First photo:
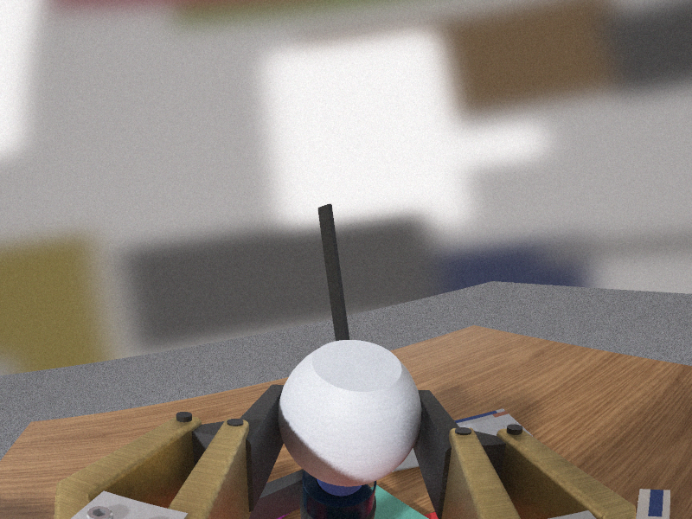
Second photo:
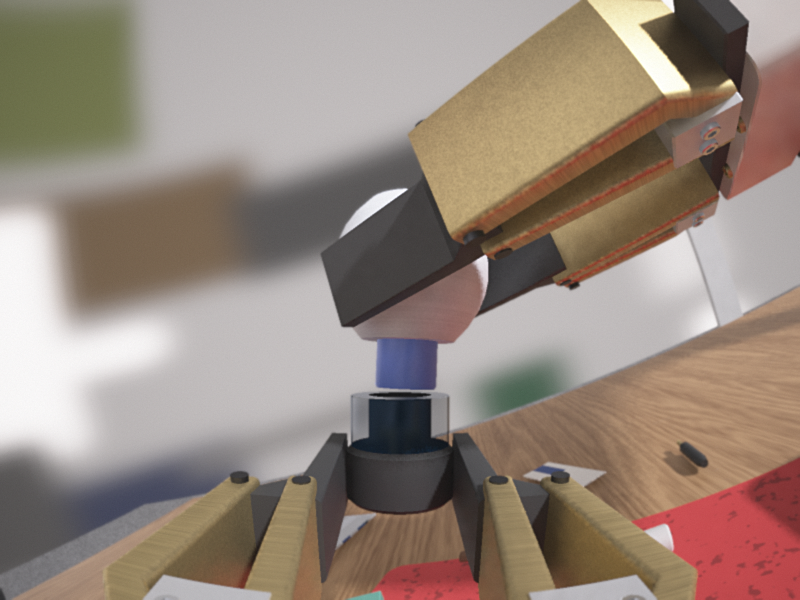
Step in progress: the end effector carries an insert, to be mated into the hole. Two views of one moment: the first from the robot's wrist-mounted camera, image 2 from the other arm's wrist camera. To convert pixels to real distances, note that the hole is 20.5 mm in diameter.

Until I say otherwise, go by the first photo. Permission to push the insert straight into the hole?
No. Swing the insert's back end 3 degrees left, pivoting on its leading end. Shift the insert 2.1 mm away from the camera. Then push it straight in.
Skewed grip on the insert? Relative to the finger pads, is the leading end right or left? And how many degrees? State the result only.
left, 4 degrees
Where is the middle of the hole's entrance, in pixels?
(339, 477)
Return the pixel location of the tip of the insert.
(339, 478)
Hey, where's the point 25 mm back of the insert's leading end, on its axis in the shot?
(345, 439)
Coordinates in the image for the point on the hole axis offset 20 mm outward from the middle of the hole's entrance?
(341, 447)
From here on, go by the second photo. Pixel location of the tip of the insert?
(405, 388)
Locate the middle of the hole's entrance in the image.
(400, 394)
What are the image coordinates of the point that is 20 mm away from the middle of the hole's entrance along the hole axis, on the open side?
(400, 333)
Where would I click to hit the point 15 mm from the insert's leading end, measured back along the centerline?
(407, 342)
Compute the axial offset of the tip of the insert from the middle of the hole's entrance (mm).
2.1 mm
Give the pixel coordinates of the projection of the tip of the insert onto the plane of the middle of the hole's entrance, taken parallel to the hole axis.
(405, 395)
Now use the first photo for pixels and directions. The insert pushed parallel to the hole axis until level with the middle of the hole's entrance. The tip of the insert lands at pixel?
(339, 481)
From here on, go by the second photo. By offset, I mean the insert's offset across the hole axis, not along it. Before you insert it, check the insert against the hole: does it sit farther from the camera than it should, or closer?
Closer
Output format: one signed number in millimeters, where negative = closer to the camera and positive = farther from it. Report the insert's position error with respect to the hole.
-1.1
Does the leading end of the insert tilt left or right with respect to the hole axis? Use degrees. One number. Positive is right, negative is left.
-2
